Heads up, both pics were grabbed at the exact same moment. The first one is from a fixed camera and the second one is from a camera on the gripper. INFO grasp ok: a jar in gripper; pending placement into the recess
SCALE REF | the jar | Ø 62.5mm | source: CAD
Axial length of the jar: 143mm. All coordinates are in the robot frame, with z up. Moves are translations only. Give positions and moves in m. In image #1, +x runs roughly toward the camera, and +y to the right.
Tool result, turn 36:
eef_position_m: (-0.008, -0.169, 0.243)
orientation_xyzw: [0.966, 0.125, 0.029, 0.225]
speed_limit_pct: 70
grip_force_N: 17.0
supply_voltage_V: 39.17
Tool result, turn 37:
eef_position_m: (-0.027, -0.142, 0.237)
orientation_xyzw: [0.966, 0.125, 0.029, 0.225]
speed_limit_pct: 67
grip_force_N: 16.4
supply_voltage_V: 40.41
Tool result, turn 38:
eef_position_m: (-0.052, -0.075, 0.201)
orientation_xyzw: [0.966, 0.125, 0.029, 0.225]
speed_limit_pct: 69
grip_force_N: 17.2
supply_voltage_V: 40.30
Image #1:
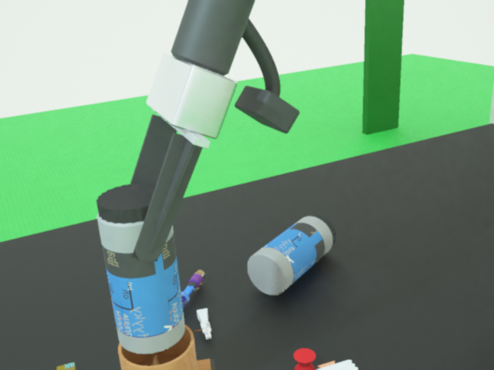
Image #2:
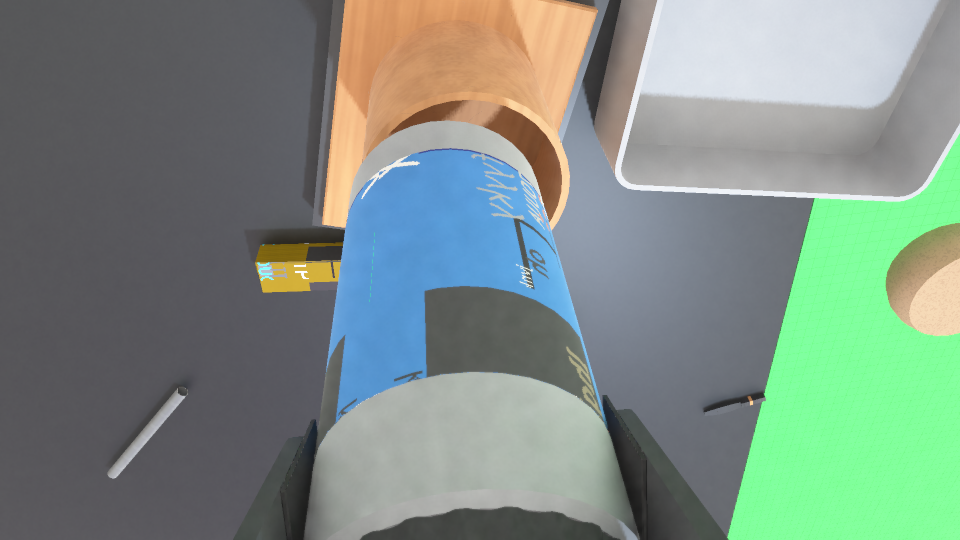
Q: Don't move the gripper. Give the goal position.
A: (-0.052, -0.075, 0.201)
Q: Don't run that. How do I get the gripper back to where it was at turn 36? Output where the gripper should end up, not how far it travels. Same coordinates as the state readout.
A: (-0.008, -0.169, 0.243)
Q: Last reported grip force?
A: 17.2 N
